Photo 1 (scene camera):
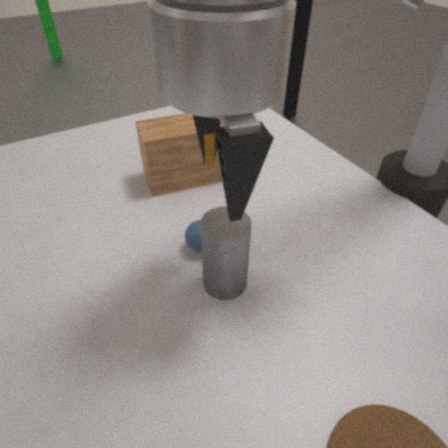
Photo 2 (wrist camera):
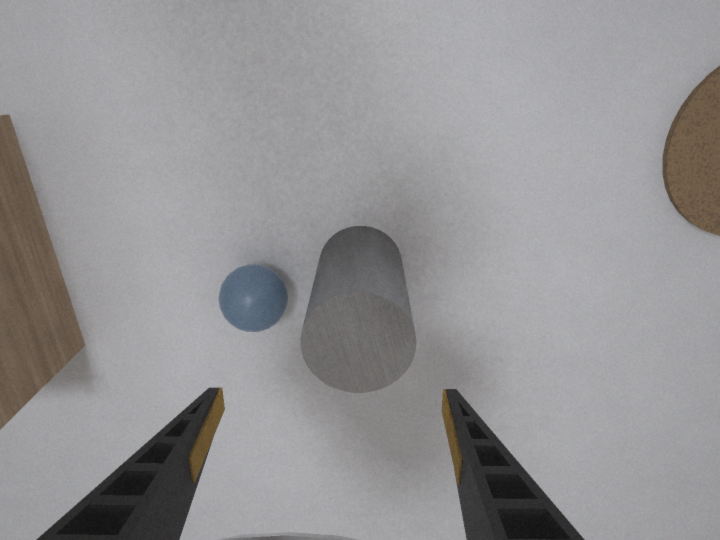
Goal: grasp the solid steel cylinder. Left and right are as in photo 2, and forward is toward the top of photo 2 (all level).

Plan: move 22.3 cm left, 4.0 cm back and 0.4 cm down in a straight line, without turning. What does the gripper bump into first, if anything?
Nothing
